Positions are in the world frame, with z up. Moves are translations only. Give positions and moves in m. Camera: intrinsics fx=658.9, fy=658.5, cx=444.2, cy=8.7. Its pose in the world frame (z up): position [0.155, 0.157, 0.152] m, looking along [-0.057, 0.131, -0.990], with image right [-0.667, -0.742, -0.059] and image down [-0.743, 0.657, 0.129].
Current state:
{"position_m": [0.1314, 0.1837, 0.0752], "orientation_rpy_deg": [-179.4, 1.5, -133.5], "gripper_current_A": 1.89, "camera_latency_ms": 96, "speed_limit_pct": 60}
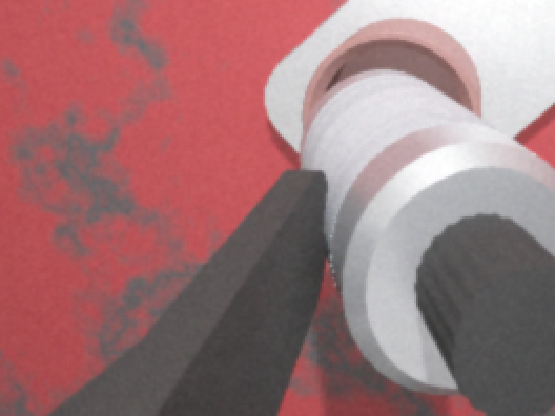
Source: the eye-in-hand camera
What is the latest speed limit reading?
60%

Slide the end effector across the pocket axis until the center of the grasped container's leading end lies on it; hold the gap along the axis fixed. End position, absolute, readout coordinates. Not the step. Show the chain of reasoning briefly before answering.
Now at [0.1314, 0.1837, 0.0752]
Move by [-0.0005, 0.0004, 0.0000]
x: 0.1314 - 0.0005 = 0.1309
y: 0.1837 + 0.0004 = 0.1841
z: 0.0752 + 0.0000 = 0.0752
So: [0.1309, 0.1841, 0.0752]
